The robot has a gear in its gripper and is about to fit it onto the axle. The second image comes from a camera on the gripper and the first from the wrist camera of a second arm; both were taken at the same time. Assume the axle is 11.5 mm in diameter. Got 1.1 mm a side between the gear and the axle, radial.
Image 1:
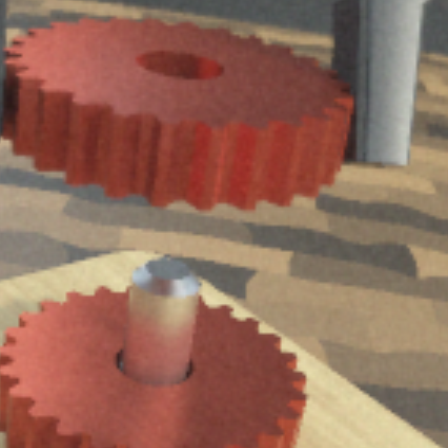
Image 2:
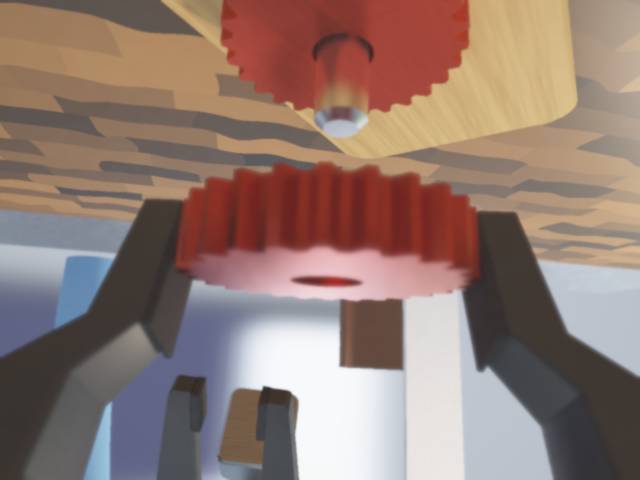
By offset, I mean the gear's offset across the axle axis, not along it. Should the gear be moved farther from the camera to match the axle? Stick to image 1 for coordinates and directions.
No
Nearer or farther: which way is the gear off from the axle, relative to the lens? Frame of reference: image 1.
Farther
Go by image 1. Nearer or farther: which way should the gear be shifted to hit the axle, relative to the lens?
Nearer
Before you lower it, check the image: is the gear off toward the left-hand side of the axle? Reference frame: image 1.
Yes
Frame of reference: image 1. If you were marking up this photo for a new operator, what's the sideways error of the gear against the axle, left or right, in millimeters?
Left, 2.4 mm
